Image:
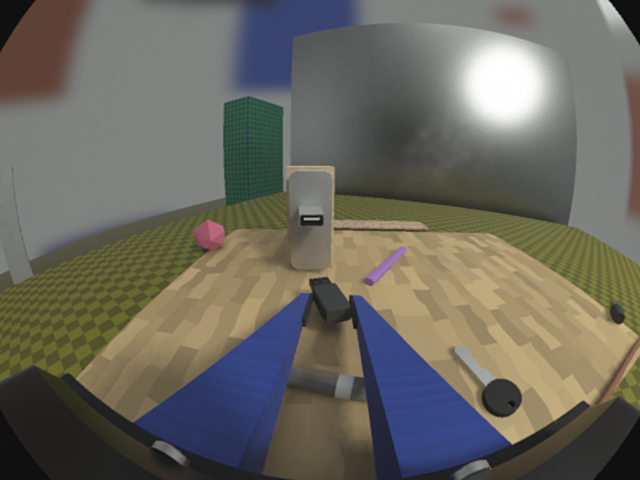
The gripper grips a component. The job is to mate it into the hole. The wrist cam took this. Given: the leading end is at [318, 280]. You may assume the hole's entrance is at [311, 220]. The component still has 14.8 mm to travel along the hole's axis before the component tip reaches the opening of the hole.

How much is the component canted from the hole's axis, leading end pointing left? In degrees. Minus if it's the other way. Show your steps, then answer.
Leading end at [318, 280]
30 mm back along its center line: [334, 308]
If it were straight, that would be at [322, 310]
The difference has a component of 12.0 px right
At about 2.0 px/mm, that's 12.0 / 2.0 = 6.0 mm
Its back end leans asin(6.0 / 30) = 12° that way, so its leading end points left
Answer: 12
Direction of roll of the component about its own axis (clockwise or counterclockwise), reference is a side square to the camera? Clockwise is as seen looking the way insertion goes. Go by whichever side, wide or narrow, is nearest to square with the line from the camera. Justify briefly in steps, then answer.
Across its leading end, its midline runs from [308, 281] to [327, 279]
Square to the camera, that would run from [309, 285] to [326, 275]
So it's rolled about 27° clockwise
Answer: clockwise
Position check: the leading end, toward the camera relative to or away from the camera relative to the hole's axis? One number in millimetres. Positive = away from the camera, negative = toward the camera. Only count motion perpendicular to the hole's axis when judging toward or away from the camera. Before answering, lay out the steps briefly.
Leading end at [318, 280], hole at [311, 220]
Gap along the axis ≈ 14.8 mm
Pushed straight in, it lands at [316, 269]
Its miss has a component of 49.4 px away from the camera
Scale that way ≈ 1.45 px/mm
Offset = 49.4 / 1.45 = 34.1 mm
Answer: 34.1
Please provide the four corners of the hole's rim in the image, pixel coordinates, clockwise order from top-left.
[301, 217], [321, 216], [321, 224], [301, 224]
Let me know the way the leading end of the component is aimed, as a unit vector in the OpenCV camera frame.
[-0.29, -0.29, 0.91]
